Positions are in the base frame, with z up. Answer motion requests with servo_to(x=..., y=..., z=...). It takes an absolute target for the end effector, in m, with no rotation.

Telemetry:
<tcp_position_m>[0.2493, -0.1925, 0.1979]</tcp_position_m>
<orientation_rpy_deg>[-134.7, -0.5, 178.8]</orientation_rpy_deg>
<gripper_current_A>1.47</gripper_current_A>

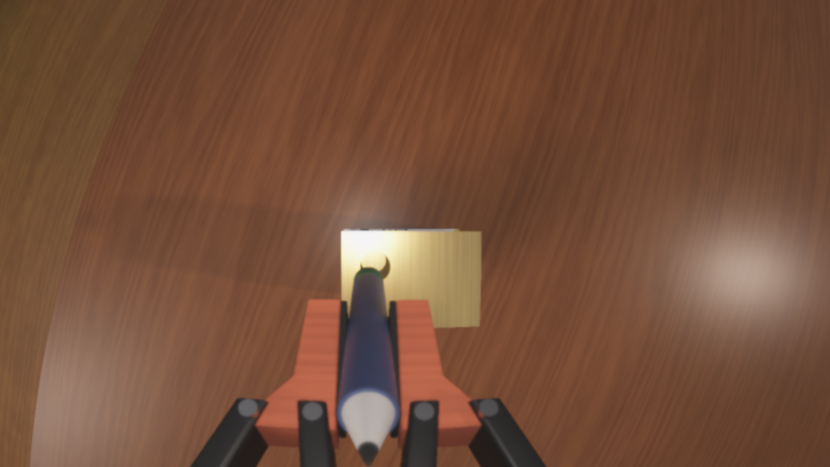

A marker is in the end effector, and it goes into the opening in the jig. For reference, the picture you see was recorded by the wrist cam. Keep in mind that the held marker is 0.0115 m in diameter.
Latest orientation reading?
[-134.7, -0.5, 178.8]
